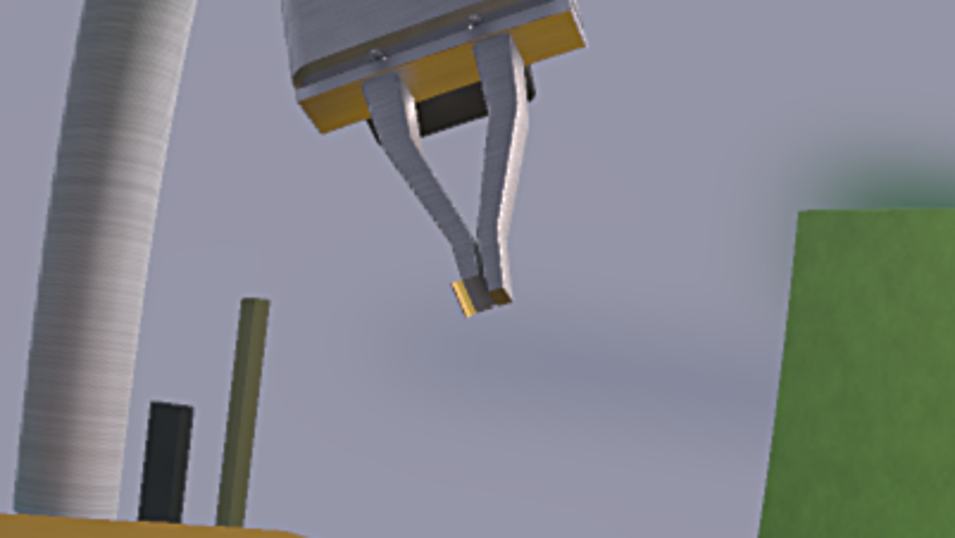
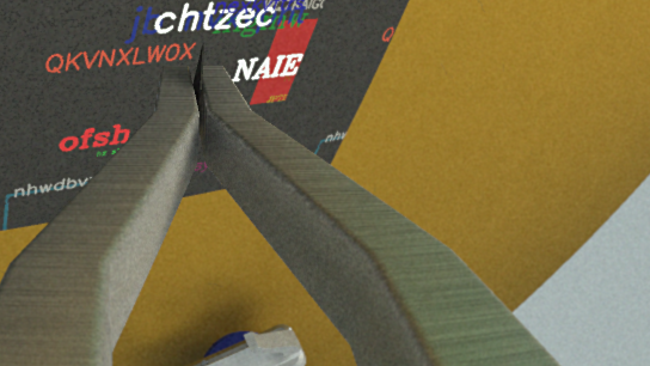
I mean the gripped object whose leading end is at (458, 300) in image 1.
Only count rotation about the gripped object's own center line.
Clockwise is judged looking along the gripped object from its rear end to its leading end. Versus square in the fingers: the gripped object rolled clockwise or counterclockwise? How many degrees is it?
6° clockwise
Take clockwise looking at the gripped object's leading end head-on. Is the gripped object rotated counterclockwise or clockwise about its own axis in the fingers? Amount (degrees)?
6° counterclockwise
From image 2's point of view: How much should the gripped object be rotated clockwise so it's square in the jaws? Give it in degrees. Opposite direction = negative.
-6
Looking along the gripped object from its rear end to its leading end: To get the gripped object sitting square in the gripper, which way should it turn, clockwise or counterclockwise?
Counterclockwise
